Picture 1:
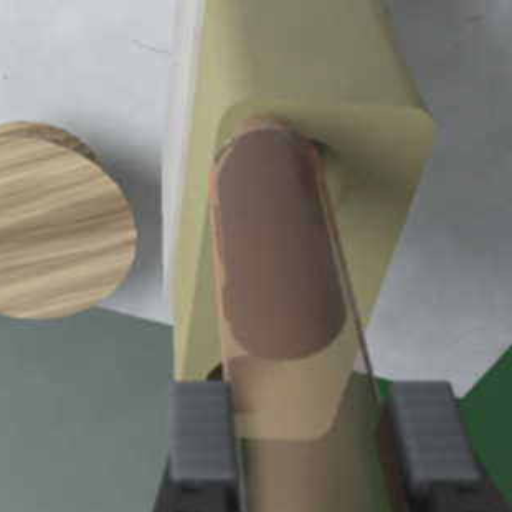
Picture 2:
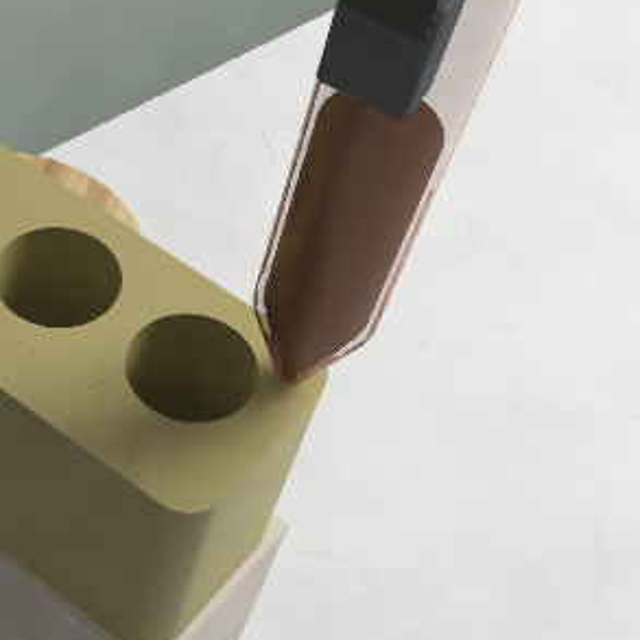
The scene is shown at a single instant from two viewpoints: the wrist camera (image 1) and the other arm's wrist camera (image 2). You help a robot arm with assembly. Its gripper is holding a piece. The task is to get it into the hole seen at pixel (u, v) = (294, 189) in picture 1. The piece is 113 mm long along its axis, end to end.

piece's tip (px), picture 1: (256, 125)
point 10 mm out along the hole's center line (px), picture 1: (299, 214)
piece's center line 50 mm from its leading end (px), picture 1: (280, 272)
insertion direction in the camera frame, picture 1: [0.00, -0.74, 0.67]
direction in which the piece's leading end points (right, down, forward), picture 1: [0.00, -0.74, 0.67]
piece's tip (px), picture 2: (291, 373)
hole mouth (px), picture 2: (191, 367)
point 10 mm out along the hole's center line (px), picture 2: (199, 335)
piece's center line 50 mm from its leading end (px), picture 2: (358, 189)
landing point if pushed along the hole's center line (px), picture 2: (291, 374)
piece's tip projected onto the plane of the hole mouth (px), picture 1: (256, 125)
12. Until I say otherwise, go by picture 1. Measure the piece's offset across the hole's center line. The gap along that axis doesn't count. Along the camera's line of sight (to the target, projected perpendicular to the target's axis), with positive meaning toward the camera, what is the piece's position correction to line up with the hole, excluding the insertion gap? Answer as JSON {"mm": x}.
{"mm": -19}
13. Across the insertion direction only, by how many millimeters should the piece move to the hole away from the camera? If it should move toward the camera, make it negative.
+19 mm
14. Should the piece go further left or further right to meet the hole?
right
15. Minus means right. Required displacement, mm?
-6 mm
